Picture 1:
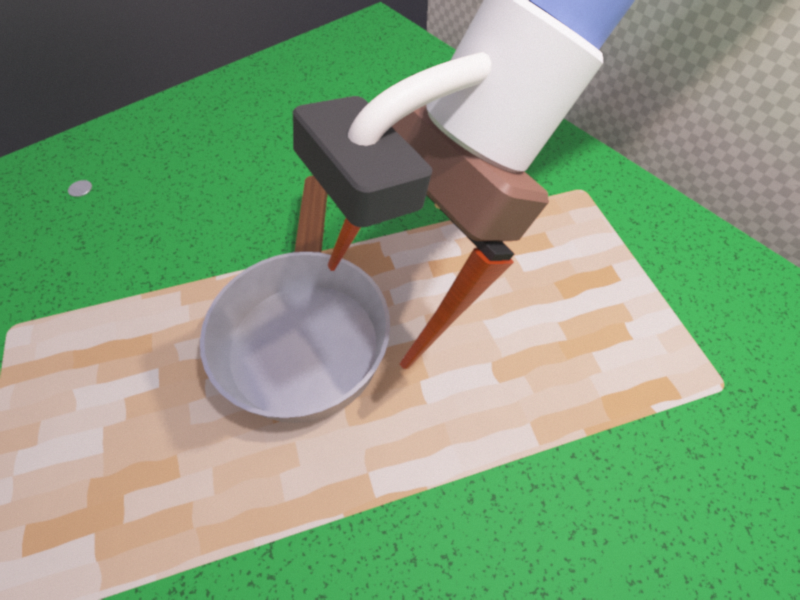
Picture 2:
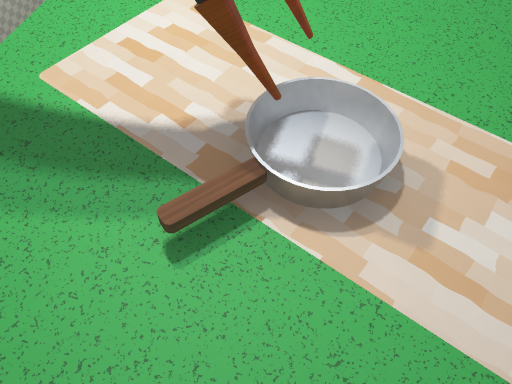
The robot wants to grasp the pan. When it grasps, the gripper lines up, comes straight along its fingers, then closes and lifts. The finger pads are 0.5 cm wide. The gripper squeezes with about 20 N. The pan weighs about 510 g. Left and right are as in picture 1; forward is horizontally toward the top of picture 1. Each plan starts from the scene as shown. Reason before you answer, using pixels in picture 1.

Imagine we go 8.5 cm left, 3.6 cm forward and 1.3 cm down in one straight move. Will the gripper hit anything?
Path of the gripper's tip: (364, 314) to (262, 284)
Height above the table: 7.3 cm to 6.0 cm
Nothing is in the way.
Answer: No

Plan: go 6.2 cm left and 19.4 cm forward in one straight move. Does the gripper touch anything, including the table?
Path of the gripper's tip: (364, 314) to (309, 143)
Height above the table: 7.3 cm to 7.3 cm
Nothing is in the way.
Answer: No.
